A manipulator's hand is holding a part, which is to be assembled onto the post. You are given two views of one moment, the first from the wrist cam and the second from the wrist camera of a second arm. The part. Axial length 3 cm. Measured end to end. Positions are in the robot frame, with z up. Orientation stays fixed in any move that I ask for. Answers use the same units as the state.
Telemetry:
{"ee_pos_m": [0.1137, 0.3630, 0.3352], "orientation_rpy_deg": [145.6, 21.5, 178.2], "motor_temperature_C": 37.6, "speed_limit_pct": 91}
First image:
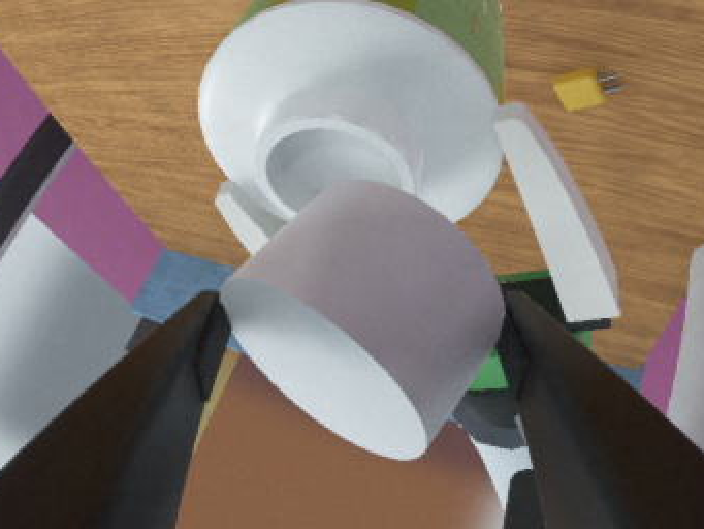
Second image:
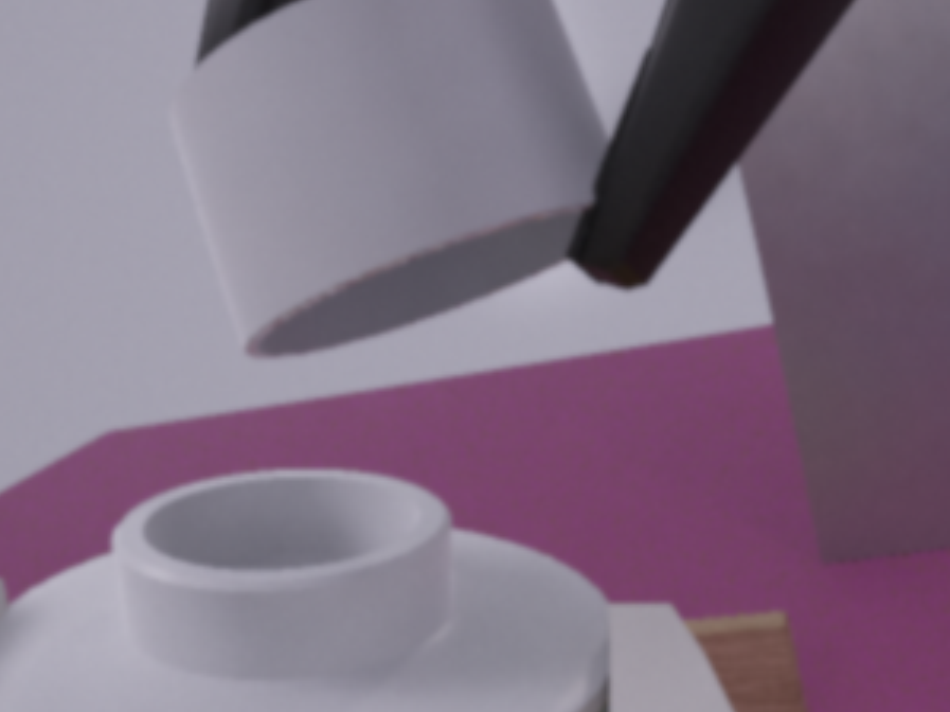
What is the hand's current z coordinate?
0.3352 m
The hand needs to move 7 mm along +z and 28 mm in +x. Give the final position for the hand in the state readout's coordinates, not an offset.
[0.1417, 0.3630, 0.3422]
